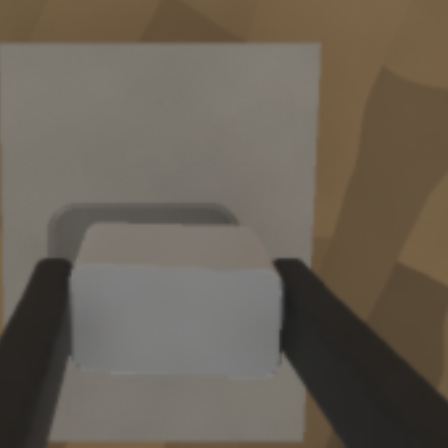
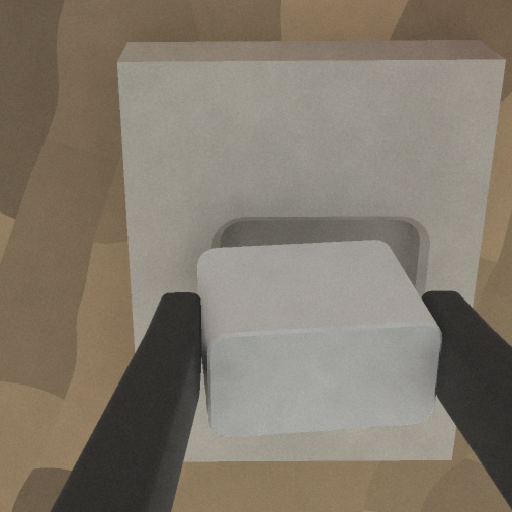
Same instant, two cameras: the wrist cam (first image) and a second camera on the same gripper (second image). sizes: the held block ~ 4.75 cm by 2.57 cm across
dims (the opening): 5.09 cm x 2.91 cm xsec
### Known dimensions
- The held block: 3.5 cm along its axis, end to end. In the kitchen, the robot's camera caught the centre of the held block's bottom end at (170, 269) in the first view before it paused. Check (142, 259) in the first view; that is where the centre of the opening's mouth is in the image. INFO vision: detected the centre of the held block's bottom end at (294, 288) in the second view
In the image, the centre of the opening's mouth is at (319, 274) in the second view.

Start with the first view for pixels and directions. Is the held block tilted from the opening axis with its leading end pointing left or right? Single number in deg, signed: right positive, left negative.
5
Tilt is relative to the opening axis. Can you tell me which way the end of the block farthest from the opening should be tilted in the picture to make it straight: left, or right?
Right
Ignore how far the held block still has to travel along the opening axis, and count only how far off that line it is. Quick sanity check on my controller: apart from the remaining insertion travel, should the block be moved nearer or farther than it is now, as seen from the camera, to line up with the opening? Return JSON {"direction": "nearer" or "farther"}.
{"direction": "nearer"}
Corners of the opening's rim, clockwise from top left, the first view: (54, 209), (232, 209), (230, 307), (54, 307)
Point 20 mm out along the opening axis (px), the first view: (148, 284)
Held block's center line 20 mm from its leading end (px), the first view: (172, 296)
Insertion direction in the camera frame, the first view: [0.00, -0.13, 0.99]
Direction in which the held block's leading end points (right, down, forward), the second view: [-0.09, -0.36, 0.93]
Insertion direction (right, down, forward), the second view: [0.00, -0.36, 0.93]
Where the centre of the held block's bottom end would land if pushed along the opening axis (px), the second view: (291, 273)
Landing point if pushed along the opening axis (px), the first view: (167, 260)
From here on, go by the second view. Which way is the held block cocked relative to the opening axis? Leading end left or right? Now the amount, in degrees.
5 degrees left
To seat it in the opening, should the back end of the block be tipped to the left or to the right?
left
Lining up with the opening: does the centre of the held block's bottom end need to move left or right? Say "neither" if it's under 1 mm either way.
Right
